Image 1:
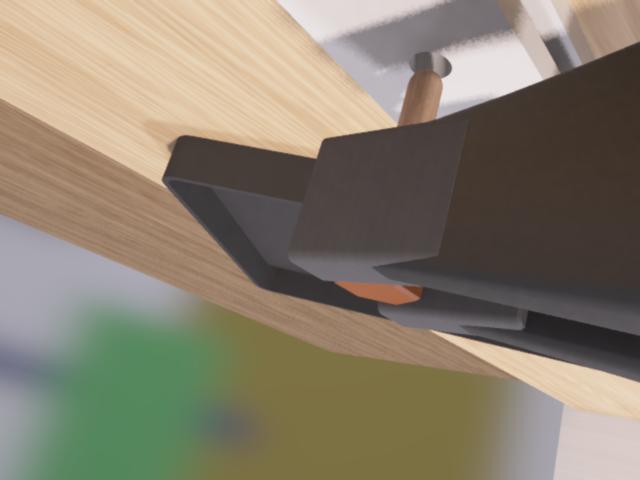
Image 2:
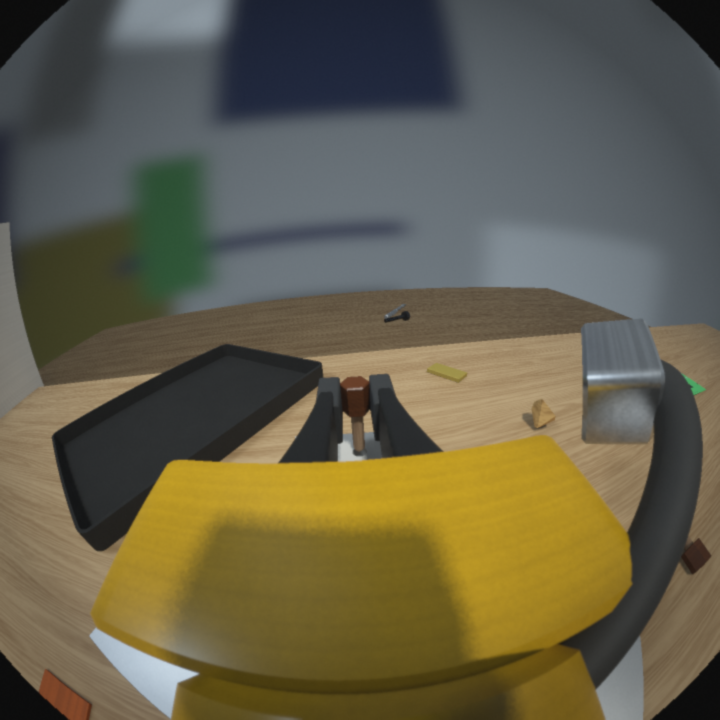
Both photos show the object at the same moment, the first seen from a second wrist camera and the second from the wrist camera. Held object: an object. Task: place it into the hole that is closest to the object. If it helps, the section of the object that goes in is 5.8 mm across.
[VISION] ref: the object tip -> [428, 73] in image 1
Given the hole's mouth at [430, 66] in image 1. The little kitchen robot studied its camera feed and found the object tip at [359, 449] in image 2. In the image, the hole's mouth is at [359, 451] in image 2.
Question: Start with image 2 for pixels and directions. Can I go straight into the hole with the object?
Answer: Yes. It's lined up and straight, so guide it straight in.
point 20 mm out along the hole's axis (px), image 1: [403, 171]
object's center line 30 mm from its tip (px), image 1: [387, 239]
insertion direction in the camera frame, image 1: [0.27, -0.92, 0.30]
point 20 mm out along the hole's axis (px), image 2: [357, 419]
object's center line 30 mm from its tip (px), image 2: [355, 398]
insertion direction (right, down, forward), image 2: [0.05, 0.91, 0.40]
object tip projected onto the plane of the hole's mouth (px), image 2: [359, 451]
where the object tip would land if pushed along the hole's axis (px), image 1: [430, 66]
